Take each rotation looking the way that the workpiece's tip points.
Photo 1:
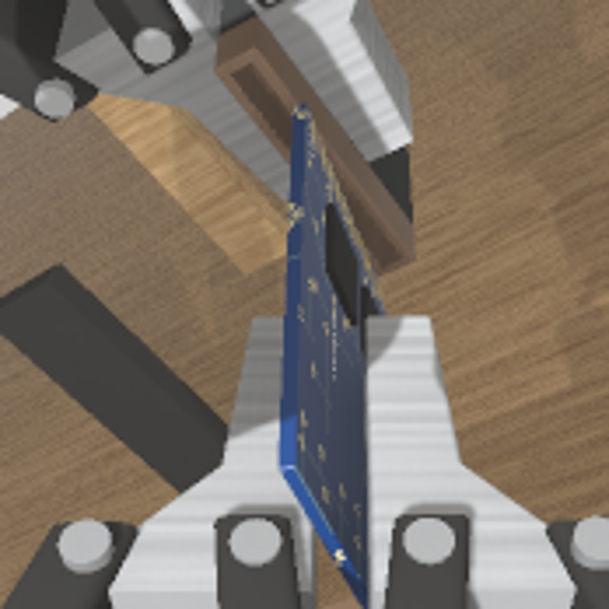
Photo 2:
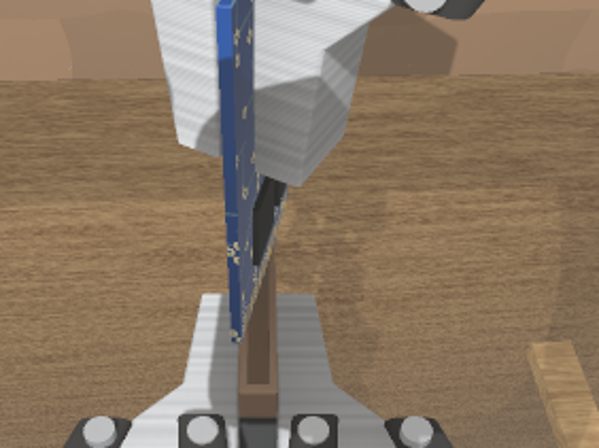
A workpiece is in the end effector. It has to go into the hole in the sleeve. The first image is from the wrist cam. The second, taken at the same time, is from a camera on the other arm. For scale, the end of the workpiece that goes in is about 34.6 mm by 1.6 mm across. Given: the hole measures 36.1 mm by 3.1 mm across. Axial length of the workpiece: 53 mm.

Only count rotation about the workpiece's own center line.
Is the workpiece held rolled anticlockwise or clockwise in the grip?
anticlockwise
